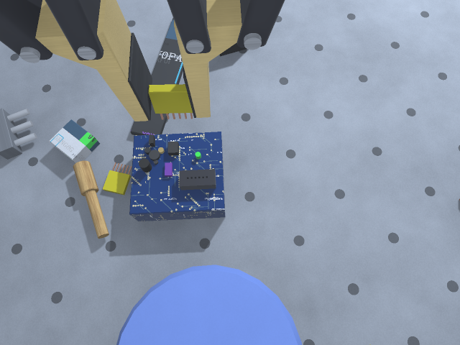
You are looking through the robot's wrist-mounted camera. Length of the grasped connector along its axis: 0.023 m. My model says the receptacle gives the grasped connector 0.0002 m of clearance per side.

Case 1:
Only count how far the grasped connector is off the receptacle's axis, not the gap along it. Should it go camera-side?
No.
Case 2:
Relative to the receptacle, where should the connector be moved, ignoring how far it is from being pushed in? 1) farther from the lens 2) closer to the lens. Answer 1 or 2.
1
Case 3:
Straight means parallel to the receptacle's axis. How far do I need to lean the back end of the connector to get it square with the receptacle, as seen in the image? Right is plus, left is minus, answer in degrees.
-3°
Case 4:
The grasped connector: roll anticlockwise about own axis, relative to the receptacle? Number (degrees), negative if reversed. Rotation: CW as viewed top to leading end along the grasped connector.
0
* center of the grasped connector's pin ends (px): (177, 118)
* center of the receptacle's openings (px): (197, 177)
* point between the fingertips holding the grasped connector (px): (172, 97)
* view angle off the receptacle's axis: 20°
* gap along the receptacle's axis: 82.4 mm
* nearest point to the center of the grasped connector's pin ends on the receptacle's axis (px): (177, 115)
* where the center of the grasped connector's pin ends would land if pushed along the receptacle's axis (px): (197, 179)
